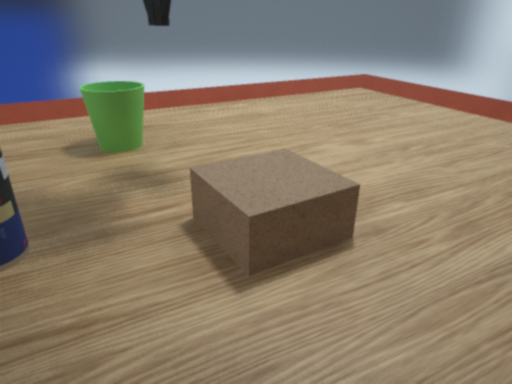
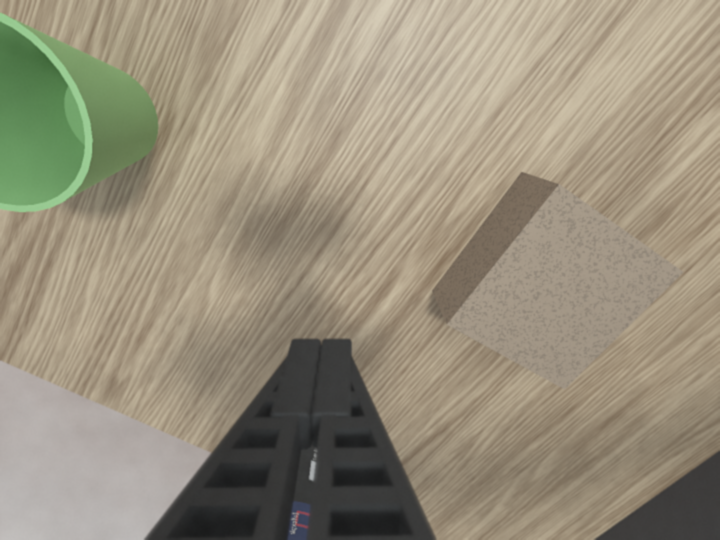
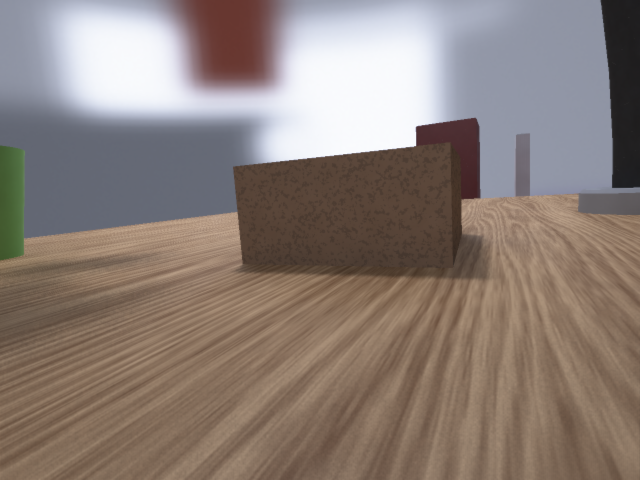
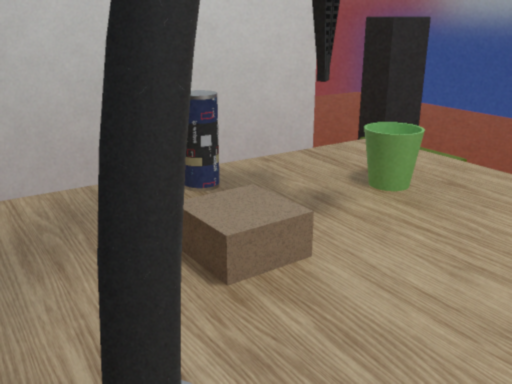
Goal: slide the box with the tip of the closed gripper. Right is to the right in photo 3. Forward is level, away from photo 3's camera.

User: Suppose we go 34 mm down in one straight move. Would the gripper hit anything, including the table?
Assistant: No
